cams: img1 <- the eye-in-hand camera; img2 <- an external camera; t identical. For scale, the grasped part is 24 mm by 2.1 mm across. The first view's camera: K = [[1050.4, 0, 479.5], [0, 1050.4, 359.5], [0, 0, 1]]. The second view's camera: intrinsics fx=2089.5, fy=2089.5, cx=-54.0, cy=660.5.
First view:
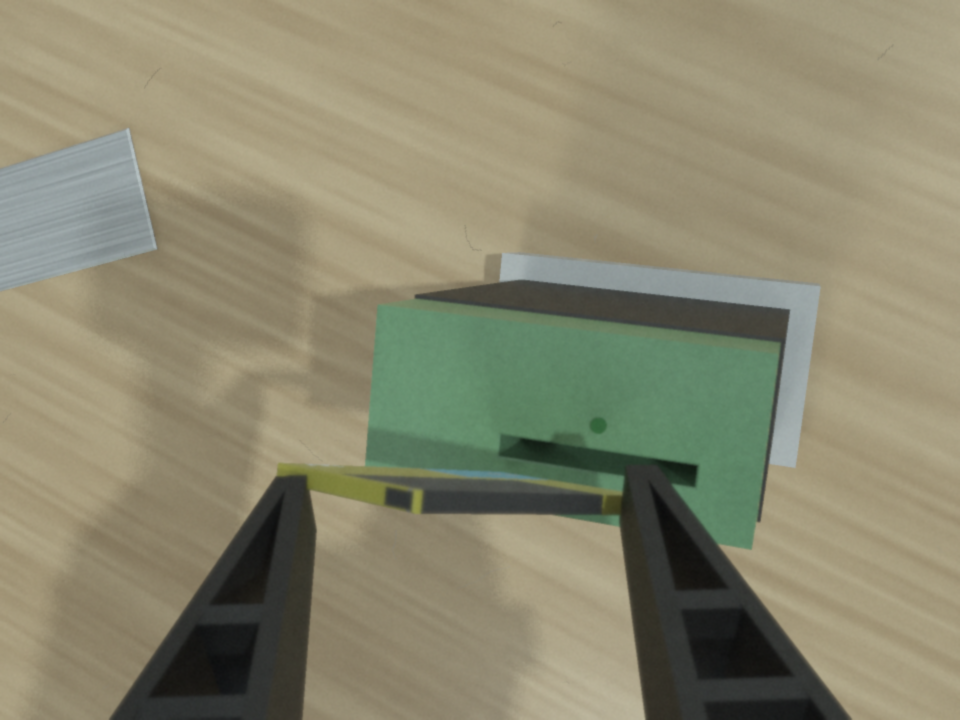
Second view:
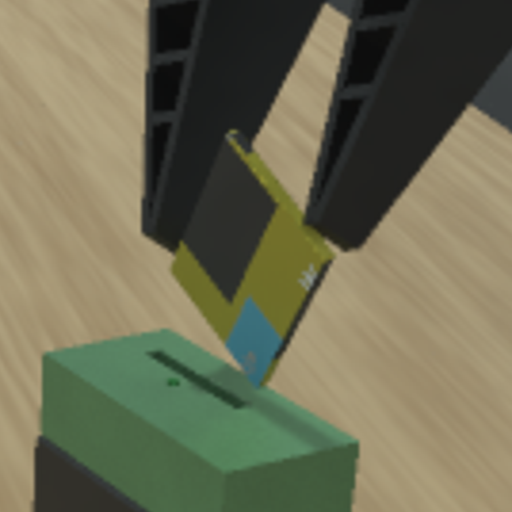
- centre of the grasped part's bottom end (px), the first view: (570, 492)
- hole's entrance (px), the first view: (595, 460)
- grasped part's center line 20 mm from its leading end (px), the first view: (435, 488)
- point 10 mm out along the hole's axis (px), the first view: (578, 478)
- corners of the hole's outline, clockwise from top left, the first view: (499, 434), (697, 465), (694, 488), (497, 456)
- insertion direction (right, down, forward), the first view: [0.29, -0.11, 0.95]
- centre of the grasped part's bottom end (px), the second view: (217, 327)
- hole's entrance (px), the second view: (197, 378)
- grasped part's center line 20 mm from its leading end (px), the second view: (255, 246)
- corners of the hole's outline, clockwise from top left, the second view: (145, 352), (160, 349), (251, 405), (236, 408)
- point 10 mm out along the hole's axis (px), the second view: (202, 316)
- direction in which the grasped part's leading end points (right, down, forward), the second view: [-0.16, 0.44, 0.88]
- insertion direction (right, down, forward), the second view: [-0.01, 0.86, 0.50]
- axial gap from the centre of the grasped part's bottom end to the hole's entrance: 8.3 mm
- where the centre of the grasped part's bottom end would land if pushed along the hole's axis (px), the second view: (213, 378)
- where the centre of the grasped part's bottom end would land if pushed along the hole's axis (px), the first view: (584, 476)
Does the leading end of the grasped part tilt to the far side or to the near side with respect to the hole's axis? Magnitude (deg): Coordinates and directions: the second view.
32° to the far side
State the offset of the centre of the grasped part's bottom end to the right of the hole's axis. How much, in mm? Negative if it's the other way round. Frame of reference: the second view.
2.5
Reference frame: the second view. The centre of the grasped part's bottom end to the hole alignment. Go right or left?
left
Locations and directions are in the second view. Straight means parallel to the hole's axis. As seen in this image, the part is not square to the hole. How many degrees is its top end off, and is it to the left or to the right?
13 degrees, to the right
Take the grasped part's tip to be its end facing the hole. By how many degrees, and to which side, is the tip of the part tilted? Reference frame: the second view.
13° to the left
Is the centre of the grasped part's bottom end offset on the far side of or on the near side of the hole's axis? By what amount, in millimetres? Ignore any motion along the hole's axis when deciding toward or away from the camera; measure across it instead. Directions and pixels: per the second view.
0.4 mm to the far side
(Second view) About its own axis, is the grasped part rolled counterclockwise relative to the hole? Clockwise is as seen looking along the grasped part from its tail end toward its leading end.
yes
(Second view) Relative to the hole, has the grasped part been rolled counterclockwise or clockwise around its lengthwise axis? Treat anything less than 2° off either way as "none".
counterclockwise
